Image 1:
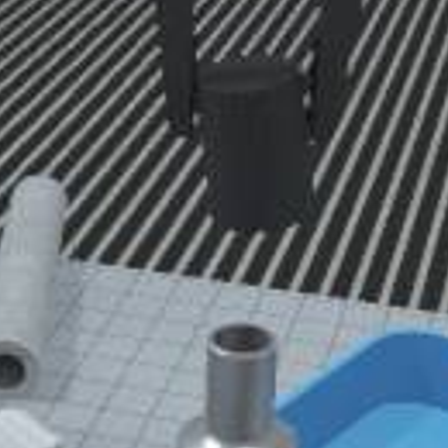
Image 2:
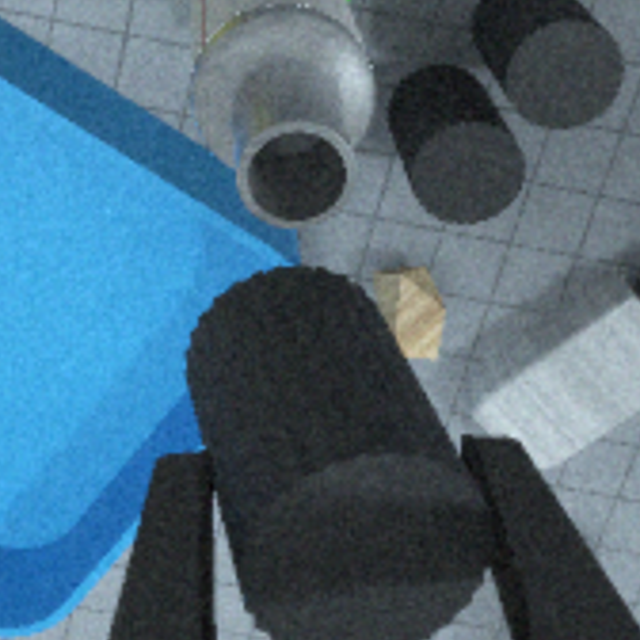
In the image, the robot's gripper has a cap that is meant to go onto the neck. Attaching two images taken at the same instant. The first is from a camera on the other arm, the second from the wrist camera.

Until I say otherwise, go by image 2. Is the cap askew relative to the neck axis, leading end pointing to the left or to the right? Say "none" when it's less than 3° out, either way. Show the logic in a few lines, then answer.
Leading end at (286, 355)
20 mm back along its center line: (339, 489)
If it were straight, that would be at (303, 493)
The difference has a component of 36.2 px to the right
At about 11.96 px/mm, that's 36.2 / 11.96 = 3.0 mm
Its rear end leans asin(3.0 / 20) = 9° that way, so its leading end points to the left
=> Left

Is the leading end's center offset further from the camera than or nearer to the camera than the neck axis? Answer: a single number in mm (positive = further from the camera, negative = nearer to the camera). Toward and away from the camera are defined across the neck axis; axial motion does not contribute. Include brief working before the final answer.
Image 2: leading end at (286, 355), neck at (296, 177)
Image 1: leading end at (263, 210), neck at (242, 339)
Let g be the gap along the axis, d the offset away from image 2's camera, and s the offset to the right in image 2
s ≈ -3.8 mm
In image 2 it looks 17.1 mm out along the axis: 0.45 g + 0.89 d + 0.03 s = 17.1
In image 1 it looks 24.9 mm out along the axis: 0.88 g + 0.47 d - 0.08 s = 24.9
Solving: g = 24.1 mm, d = 7.1 mm
=> 7.1

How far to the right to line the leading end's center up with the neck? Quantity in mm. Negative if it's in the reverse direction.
3.8

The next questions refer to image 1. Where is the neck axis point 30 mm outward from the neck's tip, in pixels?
(250, 198)

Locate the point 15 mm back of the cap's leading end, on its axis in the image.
(255, 139)

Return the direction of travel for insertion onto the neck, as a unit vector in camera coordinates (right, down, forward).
[-0.05, 0.94, 0.35]

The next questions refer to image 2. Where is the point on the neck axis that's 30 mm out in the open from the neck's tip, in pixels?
(322, 321)

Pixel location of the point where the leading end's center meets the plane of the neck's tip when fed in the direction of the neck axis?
(271, 235)

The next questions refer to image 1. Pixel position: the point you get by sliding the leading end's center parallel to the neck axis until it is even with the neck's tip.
(257, 321)

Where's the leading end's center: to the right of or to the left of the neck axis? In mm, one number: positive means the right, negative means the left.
2.6

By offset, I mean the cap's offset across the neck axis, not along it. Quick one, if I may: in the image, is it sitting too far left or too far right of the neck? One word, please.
right
